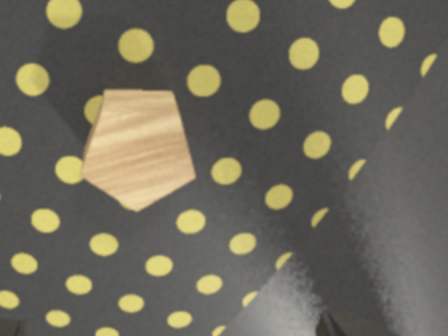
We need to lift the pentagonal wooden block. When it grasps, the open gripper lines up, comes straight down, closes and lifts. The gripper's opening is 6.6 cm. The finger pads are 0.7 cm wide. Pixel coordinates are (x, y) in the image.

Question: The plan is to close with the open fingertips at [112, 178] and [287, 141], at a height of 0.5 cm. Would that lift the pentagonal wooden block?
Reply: No
